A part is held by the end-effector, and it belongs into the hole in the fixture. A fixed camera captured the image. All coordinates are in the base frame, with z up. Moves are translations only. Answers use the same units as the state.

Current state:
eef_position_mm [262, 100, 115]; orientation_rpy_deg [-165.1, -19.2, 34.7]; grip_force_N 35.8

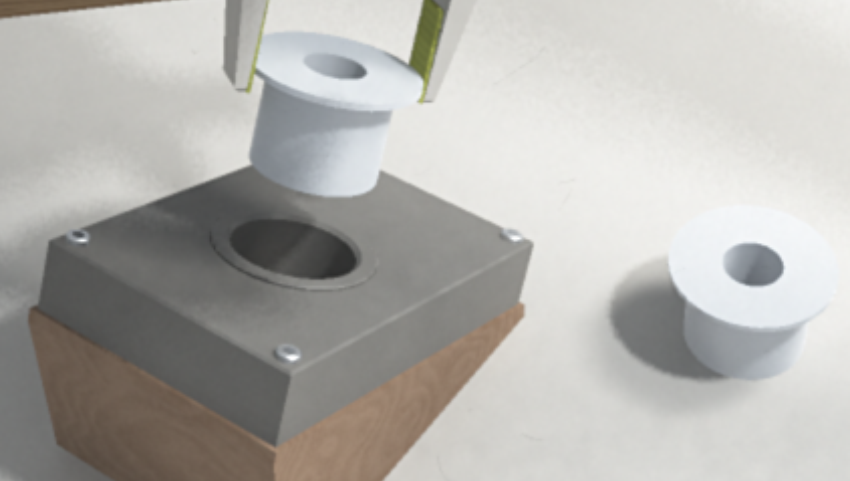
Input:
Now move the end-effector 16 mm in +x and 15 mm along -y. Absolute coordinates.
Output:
[278, 85, 115]
